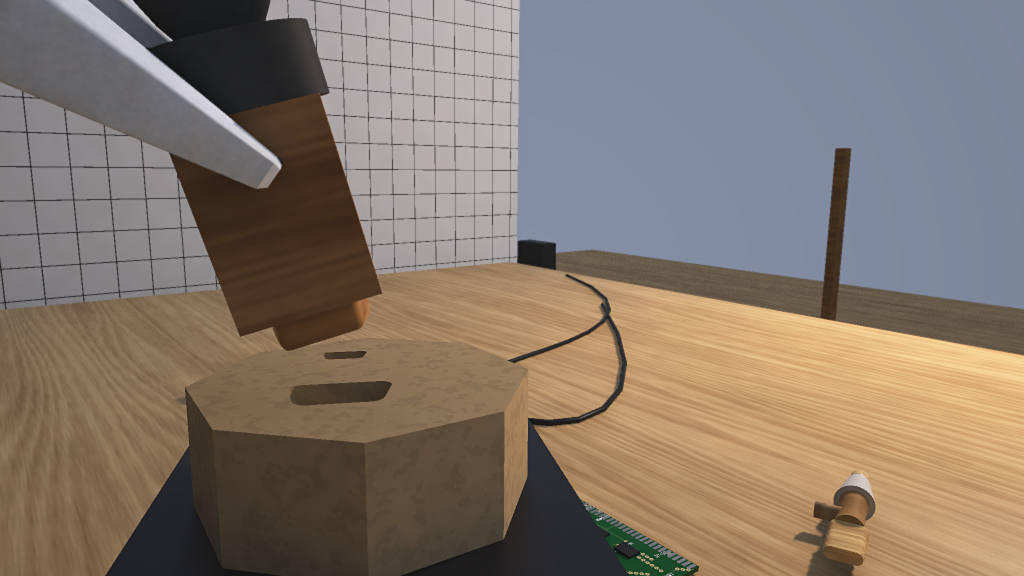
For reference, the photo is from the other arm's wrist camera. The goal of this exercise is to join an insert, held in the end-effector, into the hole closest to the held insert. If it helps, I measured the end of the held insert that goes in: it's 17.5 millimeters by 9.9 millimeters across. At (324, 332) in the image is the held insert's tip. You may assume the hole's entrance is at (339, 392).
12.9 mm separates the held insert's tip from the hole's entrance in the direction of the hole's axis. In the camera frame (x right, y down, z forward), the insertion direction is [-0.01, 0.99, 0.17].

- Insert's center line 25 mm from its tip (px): (277, 196)
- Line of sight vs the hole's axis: 72 deg
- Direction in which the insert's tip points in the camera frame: [0.24, 0.93, 0.28]
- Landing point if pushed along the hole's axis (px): (327, 401)
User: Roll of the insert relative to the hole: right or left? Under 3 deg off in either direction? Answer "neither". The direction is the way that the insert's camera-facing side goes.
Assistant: neither
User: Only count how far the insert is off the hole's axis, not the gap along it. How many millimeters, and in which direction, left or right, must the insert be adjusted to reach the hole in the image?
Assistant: 2.2 mm, right
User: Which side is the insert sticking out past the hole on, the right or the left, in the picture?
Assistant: left
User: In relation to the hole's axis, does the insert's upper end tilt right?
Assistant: No
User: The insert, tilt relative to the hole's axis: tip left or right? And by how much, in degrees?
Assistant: 16 deg right
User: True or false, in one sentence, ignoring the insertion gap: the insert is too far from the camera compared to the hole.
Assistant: False, it is not too far from the camera.
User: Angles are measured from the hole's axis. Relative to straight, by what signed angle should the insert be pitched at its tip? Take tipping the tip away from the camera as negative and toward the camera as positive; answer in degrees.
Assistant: +3°
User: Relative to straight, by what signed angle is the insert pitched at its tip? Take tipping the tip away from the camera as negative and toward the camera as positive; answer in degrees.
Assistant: -3°
